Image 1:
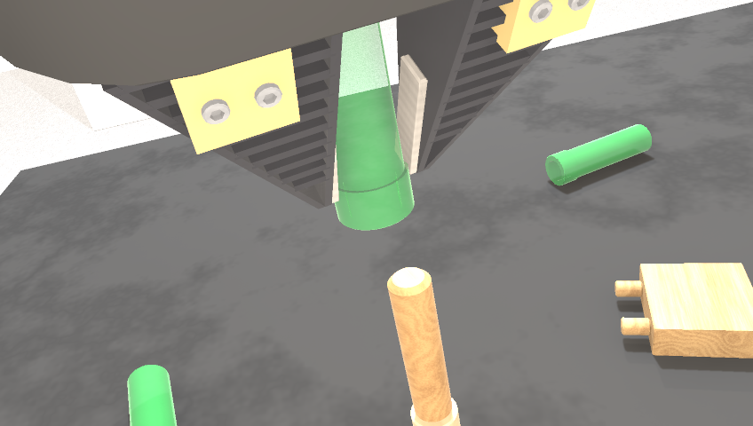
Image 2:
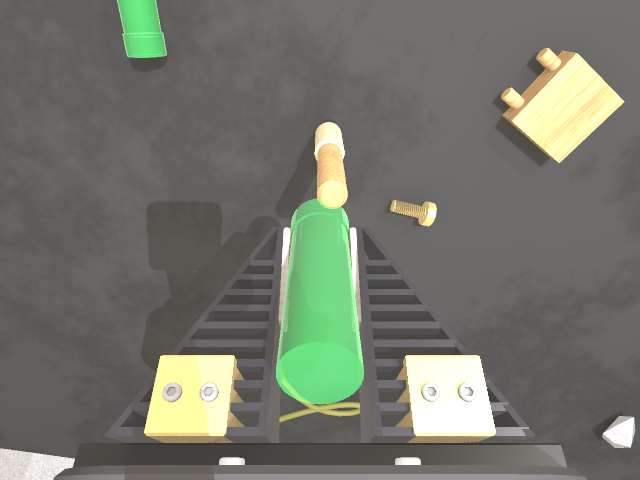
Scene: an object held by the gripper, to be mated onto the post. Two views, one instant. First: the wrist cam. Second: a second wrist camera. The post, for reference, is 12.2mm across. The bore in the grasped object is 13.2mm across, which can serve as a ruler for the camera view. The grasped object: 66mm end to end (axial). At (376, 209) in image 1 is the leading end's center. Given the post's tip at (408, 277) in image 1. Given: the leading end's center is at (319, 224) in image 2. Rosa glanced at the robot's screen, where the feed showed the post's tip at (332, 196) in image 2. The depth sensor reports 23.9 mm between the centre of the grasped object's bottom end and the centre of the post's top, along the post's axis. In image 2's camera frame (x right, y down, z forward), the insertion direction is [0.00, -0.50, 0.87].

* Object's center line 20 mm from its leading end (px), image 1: (360, 136)
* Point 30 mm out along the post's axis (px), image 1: (389, 181)
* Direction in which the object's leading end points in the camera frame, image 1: [0.18, 0.84, 0.51]
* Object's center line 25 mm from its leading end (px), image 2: (319, 264)
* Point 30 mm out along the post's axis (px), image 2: (334, 233)
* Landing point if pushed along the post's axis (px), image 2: (319, 196)
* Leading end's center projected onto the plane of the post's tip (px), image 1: (391, 283)

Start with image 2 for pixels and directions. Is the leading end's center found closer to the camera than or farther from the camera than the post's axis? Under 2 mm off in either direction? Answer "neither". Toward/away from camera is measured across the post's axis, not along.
neither

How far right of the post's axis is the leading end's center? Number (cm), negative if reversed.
-0.49

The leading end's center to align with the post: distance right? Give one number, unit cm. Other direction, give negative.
0.49
